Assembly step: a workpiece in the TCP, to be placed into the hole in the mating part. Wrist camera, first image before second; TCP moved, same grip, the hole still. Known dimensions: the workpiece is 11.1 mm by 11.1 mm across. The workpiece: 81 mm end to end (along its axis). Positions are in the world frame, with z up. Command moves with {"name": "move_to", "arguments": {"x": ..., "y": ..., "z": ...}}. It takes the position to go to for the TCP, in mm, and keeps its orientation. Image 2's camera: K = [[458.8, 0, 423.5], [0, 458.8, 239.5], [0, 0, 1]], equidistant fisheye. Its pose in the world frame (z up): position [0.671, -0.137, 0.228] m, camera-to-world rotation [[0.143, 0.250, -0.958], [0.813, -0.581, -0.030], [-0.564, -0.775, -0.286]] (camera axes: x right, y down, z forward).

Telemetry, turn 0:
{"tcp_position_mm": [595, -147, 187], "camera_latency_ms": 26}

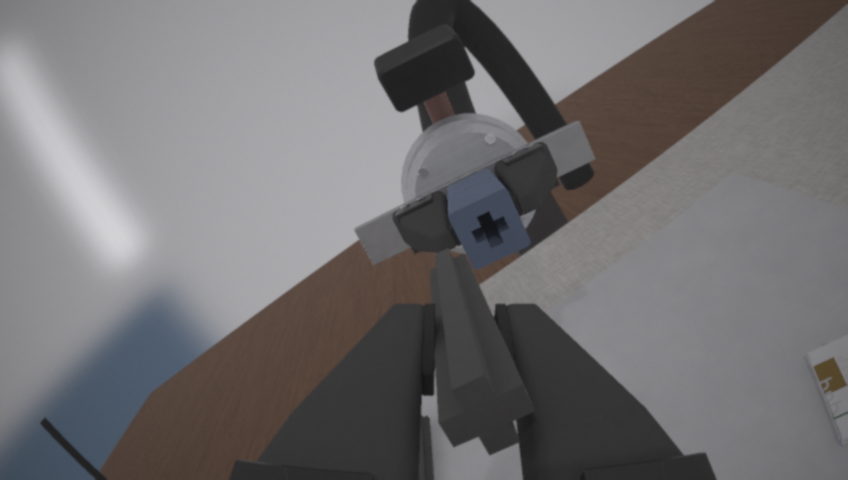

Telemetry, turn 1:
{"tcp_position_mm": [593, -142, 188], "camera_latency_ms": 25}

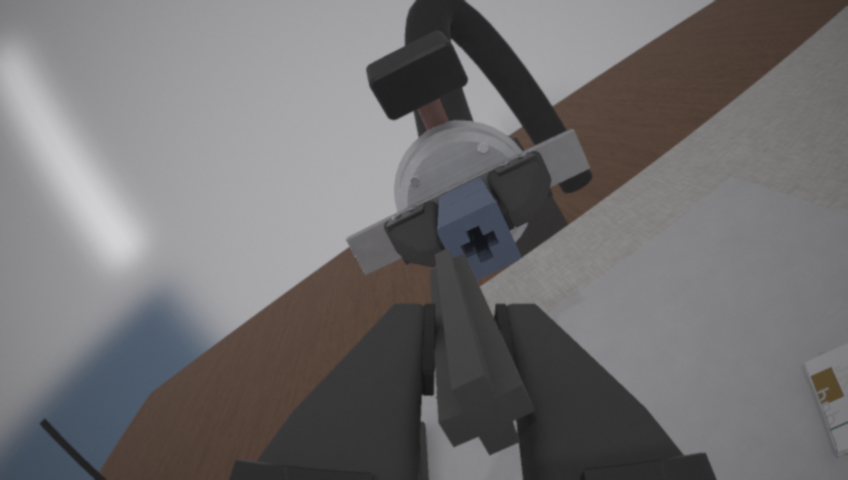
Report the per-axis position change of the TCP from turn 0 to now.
[-2, 5, 1]

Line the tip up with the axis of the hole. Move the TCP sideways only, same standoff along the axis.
{"name": "move_to", "arguments": {"x": 595, "y": -132, "z": 186}}
